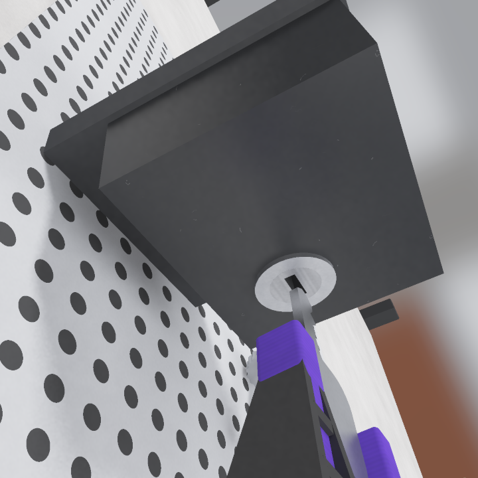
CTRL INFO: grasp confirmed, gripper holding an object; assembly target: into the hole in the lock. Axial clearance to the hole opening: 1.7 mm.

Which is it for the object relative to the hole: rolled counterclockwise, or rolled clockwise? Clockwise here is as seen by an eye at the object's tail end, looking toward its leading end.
Counterclockwise
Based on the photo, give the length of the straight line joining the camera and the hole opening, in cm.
13.6 cm
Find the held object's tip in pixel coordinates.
(300,294)
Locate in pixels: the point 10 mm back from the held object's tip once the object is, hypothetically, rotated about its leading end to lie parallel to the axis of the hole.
(308,322)
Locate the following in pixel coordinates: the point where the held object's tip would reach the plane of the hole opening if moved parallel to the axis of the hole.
(298,289)
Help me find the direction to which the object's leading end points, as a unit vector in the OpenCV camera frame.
[0.00, -0.48, 0.88]
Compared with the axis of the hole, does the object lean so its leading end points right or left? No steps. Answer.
Right
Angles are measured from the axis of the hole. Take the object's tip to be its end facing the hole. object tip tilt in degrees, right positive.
3
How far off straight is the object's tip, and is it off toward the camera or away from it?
16°, away from the camera
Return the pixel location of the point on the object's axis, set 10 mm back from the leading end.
(304,316)
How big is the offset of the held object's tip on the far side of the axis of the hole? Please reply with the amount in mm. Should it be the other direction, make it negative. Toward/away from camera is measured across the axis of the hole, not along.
2.0
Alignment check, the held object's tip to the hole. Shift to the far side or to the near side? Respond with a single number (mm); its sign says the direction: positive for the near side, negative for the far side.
2.0
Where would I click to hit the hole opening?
(295,285)
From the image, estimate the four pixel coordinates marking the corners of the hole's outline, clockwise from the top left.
(284,278), (294,274), (306,292), (296,297)
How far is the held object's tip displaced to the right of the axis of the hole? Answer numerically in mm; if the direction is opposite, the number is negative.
0.6
